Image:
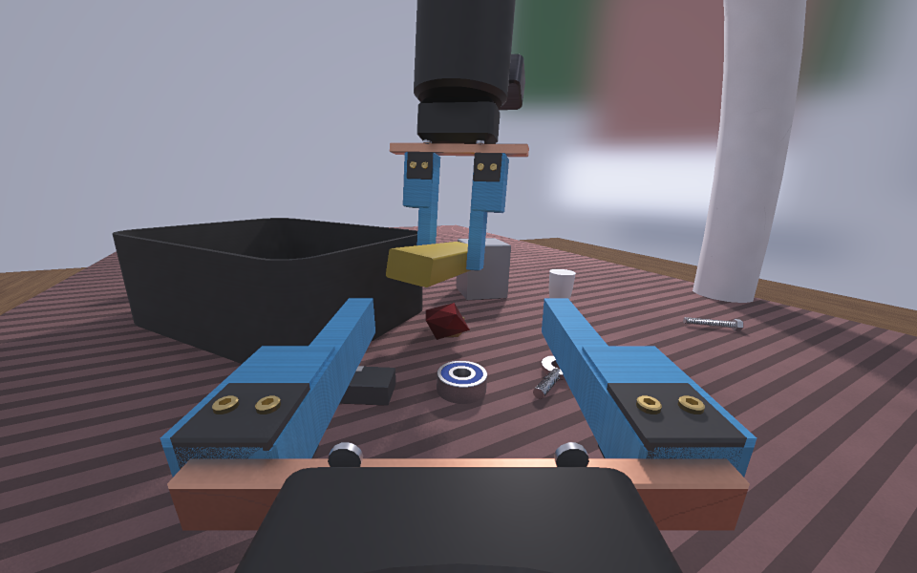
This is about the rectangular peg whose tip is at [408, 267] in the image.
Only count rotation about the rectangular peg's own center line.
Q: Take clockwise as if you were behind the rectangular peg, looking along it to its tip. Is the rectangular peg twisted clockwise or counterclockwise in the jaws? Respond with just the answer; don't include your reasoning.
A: counterclockwise
